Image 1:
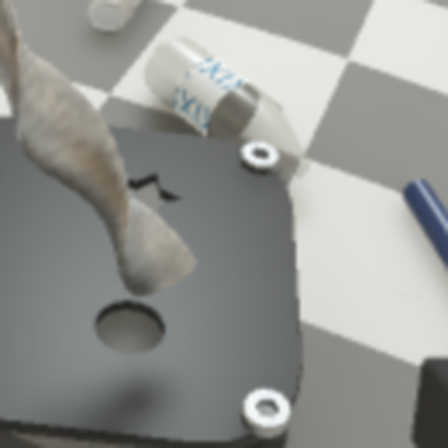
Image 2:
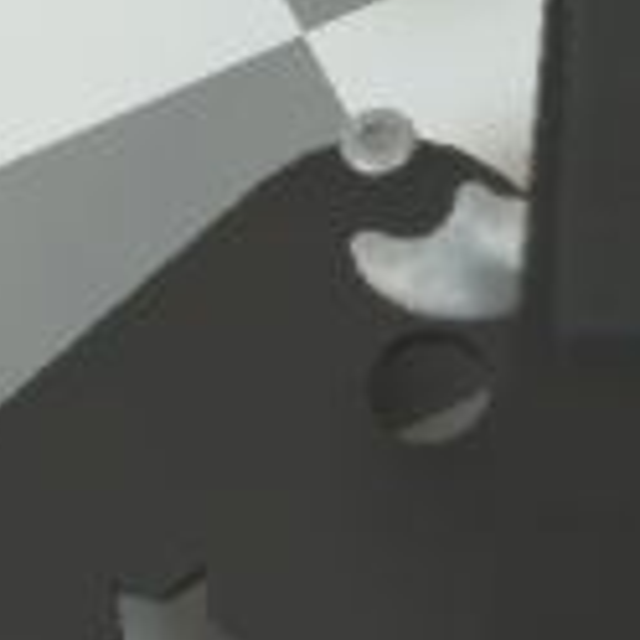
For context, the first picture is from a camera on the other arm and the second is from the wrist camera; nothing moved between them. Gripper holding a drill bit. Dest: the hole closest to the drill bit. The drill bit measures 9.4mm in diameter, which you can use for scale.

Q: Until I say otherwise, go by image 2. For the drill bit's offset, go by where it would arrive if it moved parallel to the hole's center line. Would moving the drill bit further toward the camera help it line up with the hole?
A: Yes
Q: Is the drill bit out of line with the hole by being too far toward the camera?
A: No
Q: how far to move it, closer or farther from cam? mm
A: closer, 4 mm
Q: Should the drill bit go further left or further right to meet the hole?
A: right
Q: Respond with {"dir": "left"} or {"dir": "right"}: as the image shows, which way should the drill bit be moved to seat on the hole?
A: {"dir": "right"}
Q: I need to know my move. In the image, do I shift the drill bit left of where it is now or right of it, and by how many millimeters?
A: Right of it, 1 mm
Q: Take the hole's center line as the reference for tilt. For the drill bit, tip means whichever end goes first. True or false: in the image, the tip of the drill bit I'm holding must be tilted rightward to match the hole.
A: True
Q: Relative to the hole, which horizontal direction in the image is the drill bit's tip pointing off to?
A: Left
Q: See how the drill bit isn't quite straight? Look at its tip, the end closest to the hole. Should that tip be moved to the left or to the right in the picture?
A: Right
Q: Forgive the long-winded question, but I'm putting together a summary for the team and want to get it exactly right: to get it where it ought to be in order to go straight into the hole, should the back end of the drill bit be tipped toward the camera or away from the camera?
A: Away
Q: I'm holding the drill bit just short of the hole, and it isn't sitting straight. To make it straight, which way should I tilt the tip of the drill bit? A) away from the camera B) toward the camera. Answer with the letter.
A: B
